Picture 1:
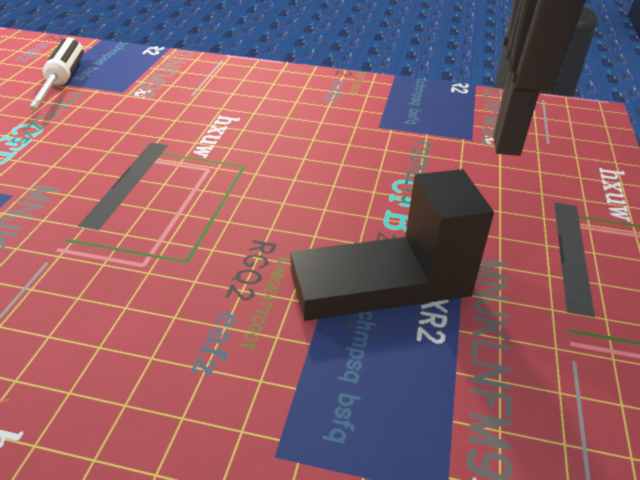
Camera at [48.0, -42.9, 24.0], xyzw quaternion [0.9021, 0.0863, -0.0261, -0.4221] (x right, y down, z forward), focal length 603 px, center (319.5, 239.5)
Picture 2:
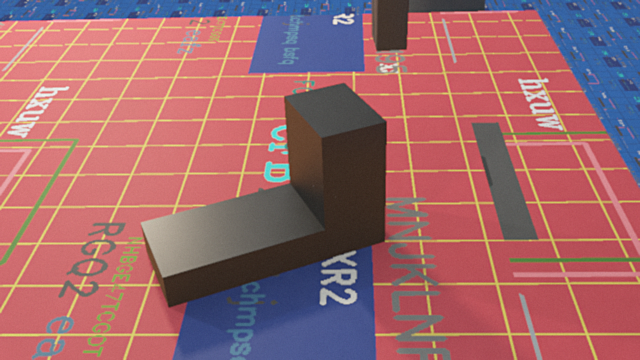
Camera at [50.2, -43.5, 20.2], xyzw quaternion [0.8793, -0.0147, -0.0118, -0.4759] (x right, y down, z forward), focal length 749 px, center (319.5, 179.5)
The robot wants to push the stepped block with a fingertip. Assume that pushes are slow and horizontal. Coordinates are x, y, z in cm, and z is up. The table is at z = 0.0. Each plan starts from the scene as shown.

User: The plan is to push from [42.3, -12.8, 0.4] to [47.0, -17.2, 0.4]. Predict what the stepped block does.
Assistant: It slides, and turns counterclockwise by about 25° (seen from above).

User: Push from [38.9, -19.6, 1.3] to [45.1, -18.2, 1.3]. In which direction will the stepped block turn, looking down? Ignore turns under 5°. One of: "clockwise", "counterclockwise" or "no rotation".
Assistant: no rotation
